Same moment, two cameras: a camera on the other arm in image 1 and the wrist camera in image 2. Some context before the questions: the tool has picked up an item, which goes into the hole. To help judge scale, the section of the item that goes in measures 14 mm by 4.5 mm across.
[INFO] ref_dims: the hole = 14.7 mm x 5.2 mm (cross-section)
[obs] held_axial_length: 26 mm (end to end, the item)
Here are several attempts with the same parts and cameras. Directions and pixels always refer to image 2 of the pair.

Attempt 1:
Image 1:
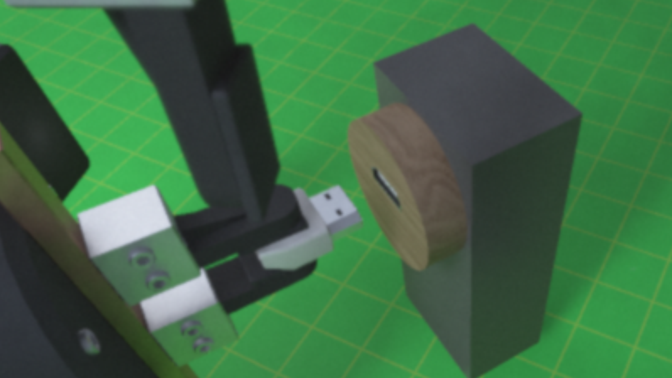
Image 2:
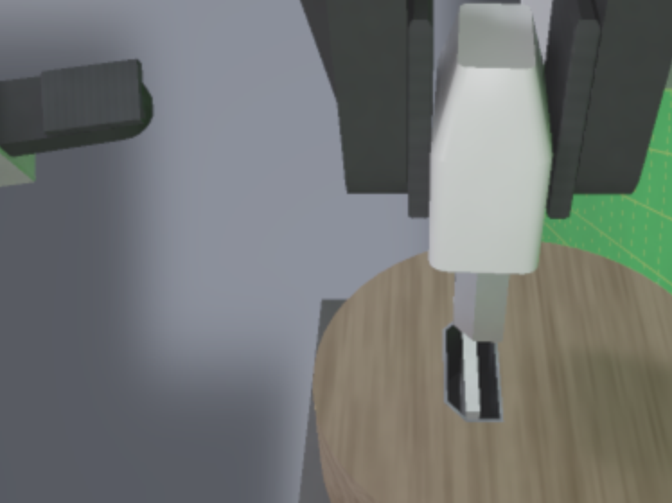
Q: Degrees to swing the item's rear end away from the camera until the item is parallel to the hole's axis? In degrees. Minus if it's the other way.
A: -1

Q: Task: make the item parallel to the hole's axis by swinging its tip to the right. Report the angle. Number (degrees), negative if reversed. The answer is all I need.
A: 0

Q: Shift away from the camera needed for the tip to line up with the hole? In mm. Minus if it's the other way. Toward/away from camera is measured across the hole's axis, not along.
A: 0.1

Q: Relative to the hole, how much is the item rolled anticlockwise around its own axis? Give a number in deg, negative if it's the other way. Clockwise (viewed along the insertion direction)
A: -3

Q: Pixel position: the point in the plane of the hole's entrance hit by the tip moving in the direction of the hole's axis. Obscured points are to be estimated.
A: [472, 365]

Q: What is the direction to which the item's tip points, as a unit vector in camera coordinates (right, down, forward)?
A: [0.01, 0.71, 0.71]

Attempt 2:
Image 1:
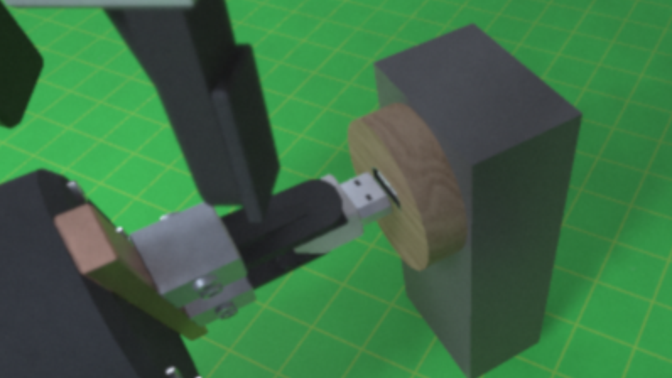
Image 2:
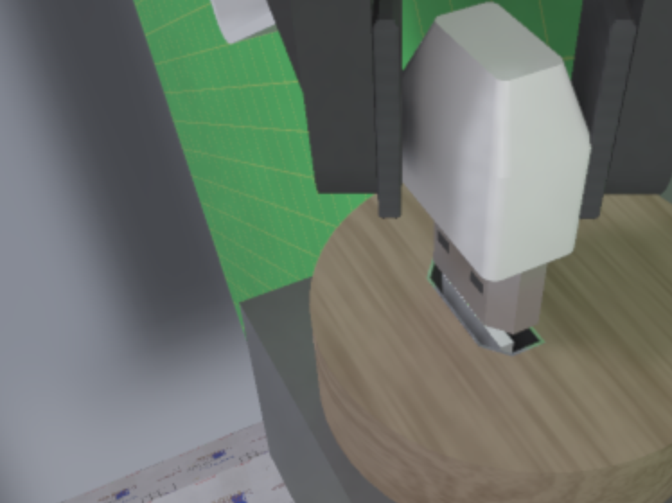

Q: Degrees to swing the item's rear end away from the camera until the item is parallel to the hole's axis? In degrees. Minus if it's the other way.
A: 0

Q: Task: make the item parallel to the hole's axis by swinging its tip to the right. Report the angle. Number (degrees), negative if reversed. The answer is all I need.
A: 0

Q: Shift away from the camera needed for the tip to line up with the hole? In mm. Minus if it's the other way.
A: 0.0

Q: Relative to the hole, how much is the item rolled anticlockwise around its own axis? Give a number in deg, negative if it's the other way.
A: 0

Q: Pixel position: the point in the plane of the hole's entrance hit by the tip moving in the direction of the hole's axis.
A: [476, 301]

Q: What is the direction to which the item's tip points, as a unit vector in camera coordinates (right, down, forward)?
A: [0.01, 0.67, 0.75]

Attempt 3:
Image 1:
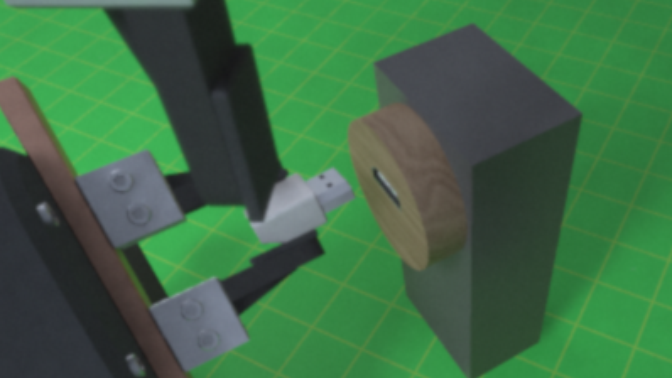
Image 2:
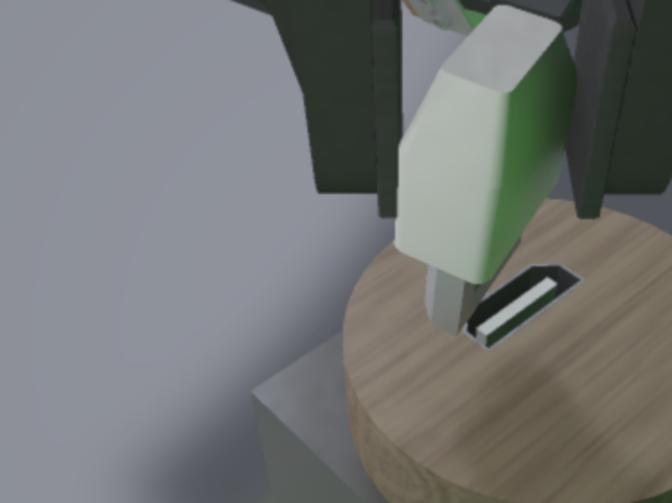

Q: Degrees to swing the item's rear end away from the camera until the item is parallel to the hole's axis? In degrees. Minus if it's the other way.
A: 3

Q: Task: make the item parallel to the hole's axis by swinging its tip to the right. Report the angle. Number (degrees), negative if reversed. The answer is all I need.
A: 3

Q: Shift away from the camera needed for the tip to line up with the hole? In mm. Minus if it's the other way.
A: 6.1

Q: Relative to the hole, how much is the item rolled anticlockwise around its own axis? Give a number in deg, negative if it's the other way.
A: 18

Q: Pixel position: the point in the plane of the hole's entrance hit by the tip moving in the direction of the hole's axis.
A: [465, 337]

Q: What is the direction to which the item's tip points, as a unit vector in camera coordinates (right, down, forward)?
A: [-0.04, 0.62, 0.79]

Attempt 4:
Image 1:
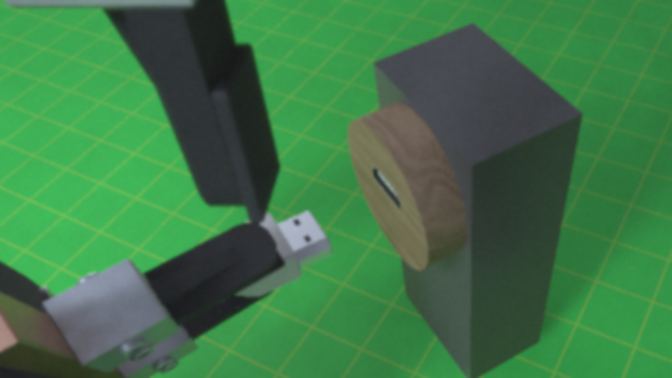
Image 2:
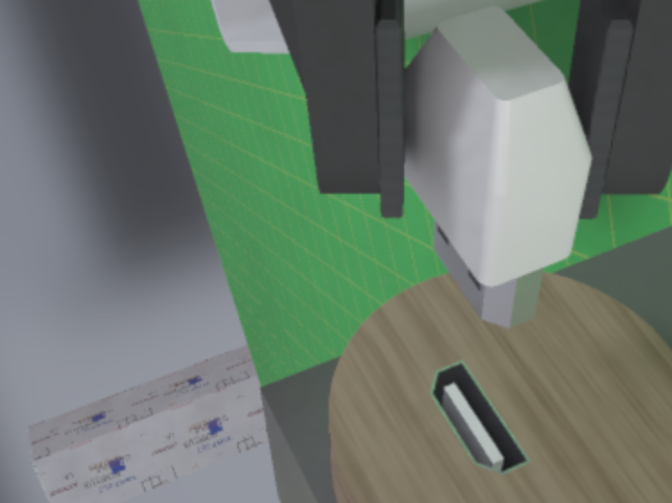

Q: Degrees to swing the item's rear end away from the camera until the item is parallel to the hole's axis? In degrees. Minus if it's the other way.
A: 1

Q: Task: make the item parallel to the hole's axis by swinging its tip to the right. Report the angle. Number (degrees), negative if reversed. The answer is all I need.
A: -2

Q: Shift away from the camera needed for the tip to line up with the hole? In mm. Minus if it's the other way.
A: -3.0

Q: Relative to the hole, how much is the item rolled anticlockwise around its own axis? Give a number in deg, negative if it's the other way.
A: -1

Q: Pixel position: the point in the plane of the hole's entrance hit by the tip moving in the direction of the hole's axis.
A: [459, 393]

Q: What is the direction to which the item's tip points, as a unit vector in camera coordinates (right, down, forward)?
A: [0.01, 0.59, 0.81]
